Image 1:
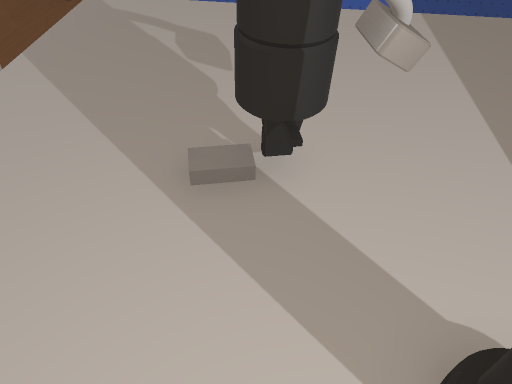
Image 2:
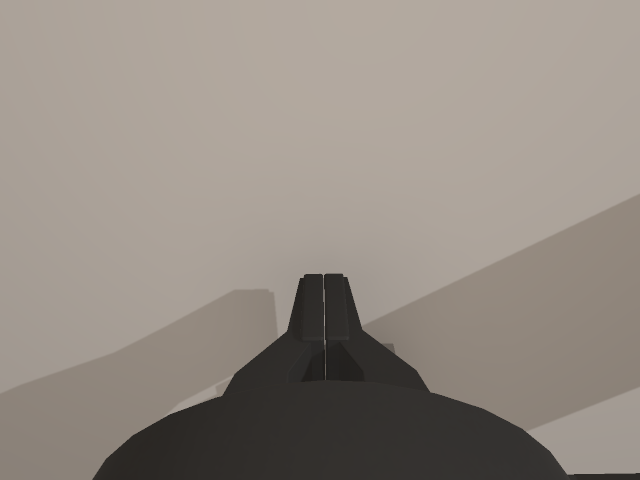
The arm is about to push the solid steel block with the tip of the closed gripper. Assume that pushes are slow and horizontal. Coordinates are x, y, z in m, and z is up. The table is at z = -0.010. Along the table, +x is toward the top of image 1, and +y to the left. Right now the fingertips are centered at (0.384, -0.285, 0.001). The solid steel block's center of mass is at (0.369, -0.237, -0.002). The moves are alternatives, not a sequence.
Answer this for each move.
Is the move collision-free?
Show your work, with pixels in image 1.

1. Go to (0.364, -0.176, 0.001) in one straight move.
Path of the gripper's tip: (276, 151) to (147, 163)
Height above the table: 0.011 m to 0.011 m
After 0.009 m, a finger hits the solid steel block at (251, 152).
Answer: No.

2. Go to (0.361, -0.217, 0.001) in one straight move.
Path of the gripper's tip: (276, 151) to (196, 167)
Height above the table: 0.011 m to 0.011 m
After 0.010 m, a finger hits the solid steel block at (251, 153).
Answer: No.

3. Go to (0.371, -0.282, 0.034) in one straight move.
Path of the gripper's tip: (276, 151) to (276, 130)
Height above the table: 0.011 m to 0.044 m
Nothing is in the way.
Answer: Yes.

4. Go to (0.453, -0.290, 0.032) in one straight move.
Path of the gripper's tip: (276, 151) to (281, 80)
Height above the table: 0.011 m to 0.042 m
Nothing is in the way.
Answer: Yes.

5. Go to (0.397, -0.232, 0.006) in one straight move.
Path of the gripper's tip: (276, 151) to (216, 136)
Height above the table: 0.011 m to 0.016 m
After 0.010 m, a finger hits the solid steel block at (250, 148).
Answer: No.
